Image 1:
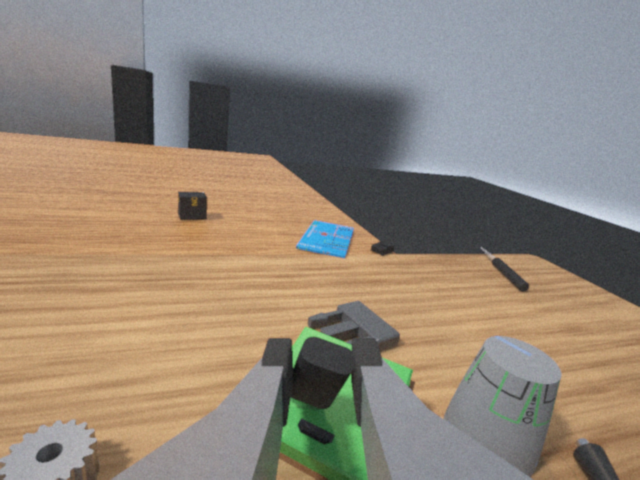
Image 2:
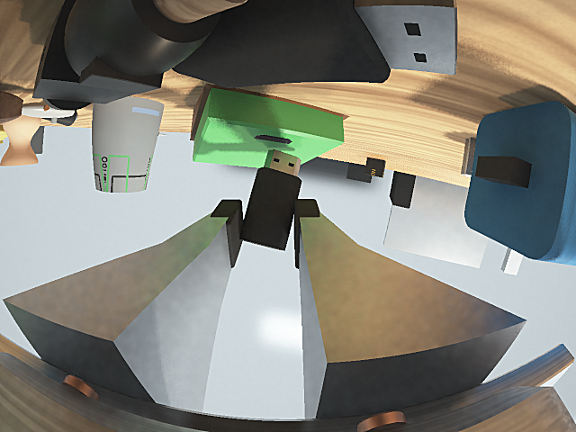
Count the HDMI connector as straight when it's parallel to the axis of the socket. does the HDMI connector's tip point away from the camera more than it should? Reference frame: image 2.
yes

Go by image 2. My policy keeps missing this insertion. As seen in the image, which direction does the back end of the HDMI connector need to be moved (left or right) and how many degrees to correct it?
Right, 14 degrees

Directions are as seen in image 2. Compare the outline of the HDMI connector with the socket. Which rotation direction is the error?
Counterclockwise

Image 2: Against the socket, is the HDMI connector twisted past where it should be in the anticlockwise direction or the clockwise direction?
anticlockwise

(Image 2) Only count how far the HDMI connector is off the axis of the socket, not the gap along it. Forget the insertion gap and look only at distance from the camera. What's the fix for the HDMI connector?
Move it toward the camera.

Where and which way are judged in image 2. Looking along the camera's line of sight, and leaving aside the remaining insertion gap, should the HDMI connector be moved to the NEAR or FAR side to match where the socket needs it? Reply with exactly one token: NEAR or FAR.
NEAR

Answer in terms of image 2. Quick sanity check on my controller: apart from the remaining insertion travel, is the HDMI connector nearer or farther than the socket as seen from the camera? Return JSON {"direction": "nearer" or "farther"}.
{"direction": "farther"}

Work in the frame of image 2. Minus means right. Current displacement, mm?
-4.2 mm

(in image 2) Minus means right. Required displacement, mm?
4.2 mm

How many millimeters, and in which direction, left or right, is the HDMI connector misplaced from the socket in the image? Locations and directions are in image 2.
4.2 mm, right
